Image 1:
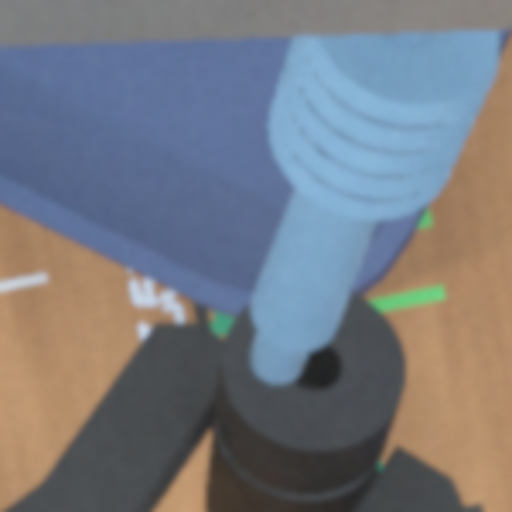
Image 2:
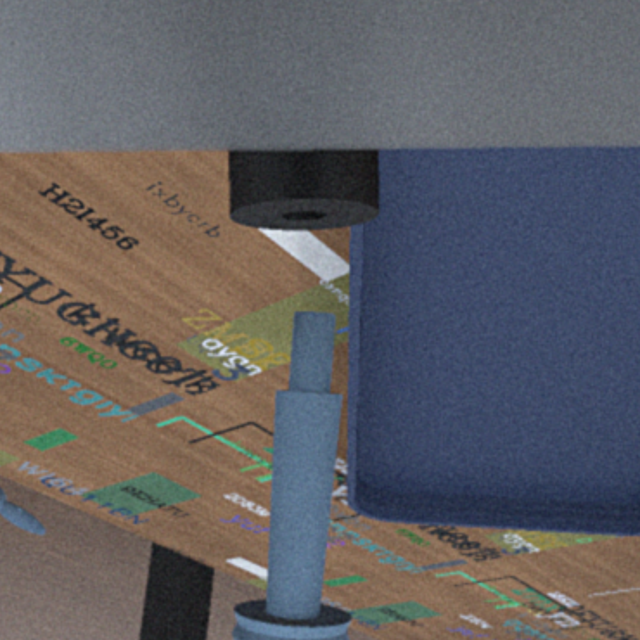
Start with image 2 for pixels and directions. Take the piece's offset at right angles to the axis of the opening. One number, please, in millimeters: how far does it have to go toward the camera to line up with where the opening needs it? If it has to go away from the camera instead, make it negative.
-5.9 mm
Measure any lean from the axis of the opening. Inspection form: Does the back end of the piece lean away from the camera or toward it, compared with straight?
The back end leans 3° away from the camera.
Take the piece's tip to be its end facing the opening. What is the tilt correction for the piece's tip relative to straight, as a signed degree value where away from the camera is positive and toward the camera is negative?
+3°
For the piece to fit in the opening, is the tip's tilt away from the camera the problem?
No
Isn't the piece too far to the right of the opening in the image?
Yes
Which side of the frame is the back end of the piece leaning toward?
Left
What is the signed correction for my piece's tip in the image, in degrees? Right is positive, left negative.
-5°
